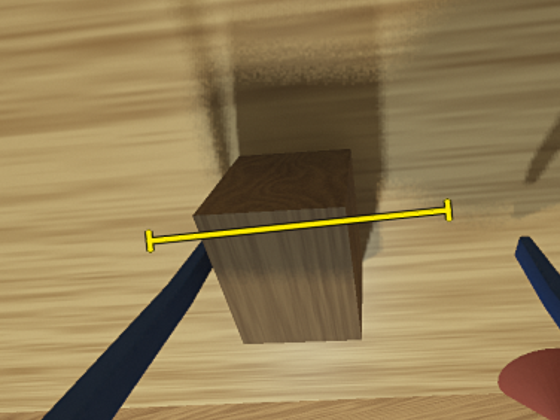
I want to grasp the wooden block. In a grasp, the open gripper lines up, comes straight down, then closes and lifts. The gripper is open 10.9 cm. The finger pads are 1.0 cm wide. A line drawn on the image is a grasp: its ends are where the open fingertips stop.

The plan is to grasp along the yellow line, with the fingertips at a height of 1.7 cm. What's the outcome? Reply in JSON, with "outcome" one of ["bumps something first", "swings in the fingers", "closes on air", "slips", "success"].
{"outcome": "success"}
